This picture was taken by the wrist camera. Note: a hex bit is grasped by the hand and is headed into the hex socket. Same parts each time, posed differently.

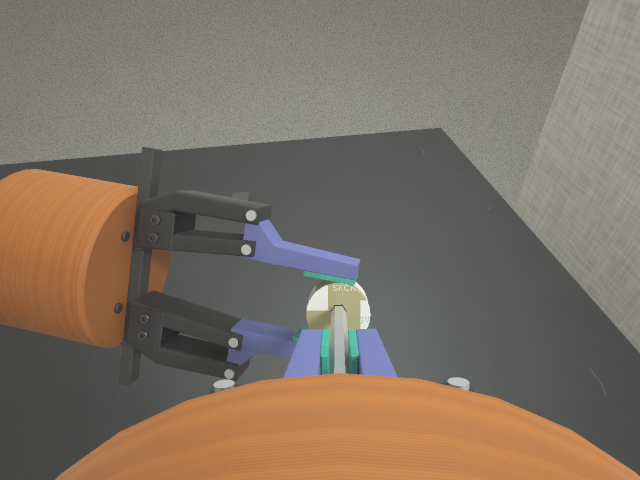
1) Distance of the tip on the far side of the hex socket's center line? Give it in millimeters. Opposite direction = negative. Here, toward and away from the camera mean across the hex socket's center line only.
0.0

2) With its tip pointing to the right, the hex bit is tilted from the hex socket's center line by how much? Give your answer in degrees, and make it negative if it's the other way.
0

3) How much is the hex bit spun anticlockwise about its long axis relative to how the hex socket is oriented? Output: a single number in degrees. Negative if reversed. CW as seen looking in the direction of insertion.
0

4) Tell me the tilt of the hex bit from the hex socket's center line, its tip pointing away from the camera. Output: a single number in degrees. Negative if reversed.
0
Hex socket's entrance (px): [338, 311]

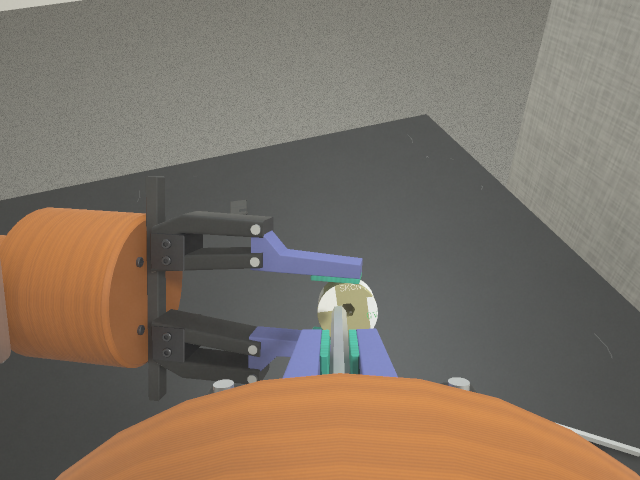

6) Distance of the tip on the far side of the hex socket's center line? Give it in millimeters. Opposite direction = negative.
-3.5

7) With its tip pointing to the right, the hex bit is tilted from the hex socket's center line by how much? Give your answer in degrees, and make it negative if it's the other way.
1

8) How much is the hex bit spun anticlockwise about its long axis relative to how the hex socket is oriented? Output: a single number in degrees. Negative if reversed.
1

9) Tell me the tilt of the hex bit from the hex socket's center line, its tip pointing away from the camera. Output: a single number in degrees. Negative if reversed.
1
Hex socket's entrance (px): [347, 309]

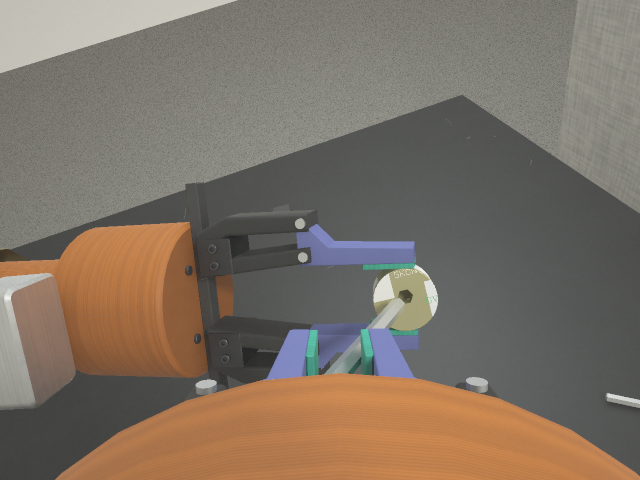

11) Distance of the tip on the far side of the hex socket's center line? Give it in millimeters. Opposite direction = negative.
0.2

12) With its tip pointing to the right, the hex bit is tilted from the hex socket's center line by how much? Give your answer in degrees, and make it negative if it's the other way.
19

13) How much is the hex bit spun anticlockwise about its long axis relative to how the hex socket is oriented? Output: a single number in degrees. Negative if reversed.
7
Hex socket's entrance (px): [405, 296]

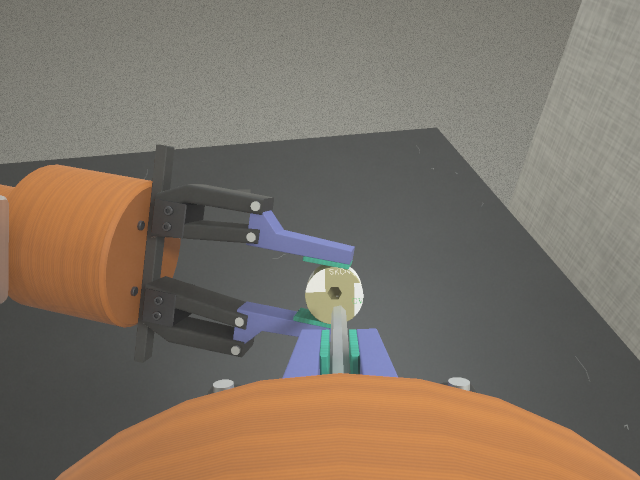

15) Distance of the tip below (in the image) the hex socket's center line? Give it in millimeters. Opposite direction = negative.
2.9

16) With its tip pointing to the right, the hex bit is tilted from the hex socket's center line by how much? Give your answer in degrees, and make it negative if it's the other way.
0

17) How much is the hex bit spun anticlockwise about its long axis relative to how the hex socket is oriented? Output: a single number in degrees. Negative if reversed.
11

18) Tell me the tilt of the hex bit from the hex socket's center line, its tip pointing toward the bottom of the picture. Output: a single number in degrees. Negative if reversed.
0
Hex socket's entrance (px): [334, 293]
